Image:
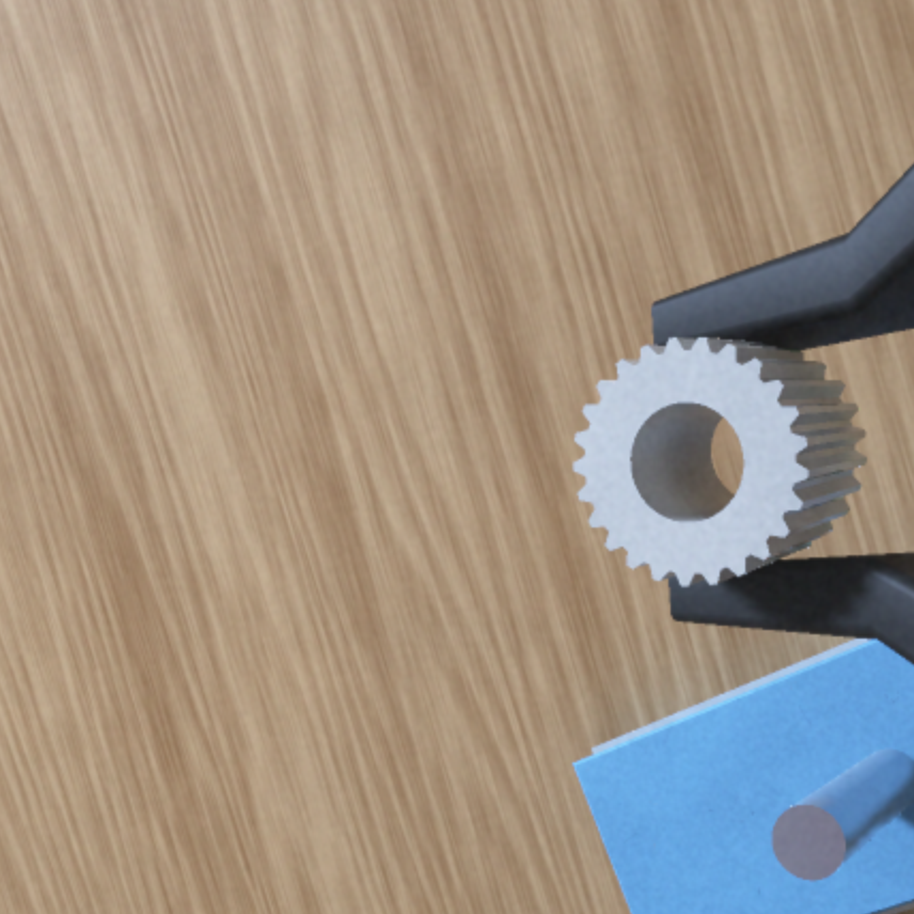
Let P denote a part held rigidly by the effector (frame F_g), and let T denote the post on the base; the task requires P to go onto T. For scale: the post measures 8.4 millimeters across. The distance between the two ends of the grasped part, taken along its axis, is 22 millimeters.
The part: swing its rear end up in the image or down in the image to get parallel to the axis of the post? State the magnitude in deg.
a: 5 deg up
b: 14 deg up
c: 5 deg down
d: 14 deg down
a
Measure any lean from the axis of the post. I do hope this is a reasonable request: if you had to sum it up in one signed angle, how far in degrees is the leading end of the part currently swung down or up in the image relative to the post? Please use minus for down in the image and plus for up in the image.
+5°
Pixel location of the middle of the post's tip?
[808, 842]
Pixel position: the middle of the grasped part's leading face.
[760, 451]
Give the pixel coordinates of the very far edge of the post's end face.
[773, 850]
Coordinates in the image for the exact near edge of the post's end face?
[843, 834]
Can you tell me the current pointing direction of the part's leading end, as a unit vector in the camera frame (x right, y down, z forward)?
[0.43, -0.10, 0.90]
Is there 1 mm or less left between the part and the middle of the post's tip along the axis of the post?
No
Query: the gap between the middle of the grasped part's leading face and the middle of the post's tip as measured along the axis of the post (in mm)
8.3 mm
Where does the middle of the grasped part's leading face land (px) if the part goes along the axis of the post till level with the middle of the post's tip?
[783, 454]
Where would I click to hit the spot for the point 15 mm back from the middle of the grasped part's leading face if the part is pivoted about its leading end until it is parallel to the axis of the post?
[710, 443]
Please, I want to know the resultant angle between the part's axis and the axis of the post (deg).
6 deg
